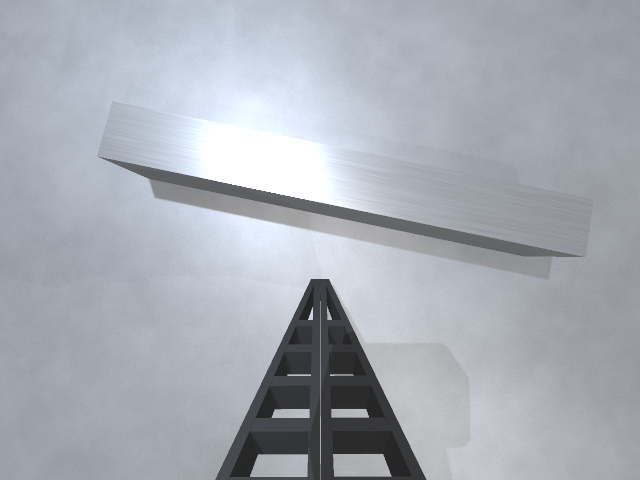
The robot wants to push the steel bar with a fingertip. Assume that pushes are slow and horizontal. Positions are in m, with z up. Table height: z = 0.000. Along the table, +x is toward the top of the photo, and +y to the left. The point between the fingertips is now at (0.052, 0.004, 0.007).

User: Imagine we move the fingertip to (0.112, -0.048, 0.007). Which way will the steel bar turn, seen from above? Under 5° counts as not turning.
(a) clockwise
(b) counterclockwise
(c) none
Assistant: b

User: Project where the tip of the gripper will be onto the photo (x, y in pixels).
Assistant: (415, 176)
